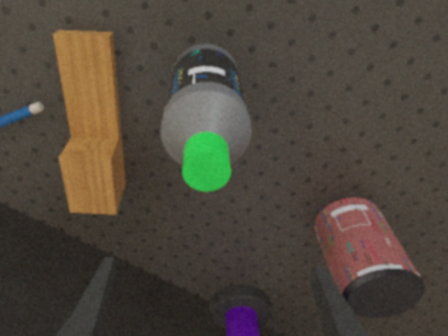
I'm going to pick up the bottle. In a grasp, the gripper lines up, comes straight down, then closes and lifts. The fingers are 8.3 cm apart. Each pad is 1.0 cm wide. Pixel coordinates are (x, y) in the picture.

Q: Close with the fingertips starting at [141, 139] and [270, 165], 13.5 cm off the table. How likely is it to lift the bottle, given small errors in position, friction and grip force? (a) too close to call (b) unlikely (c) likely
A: c
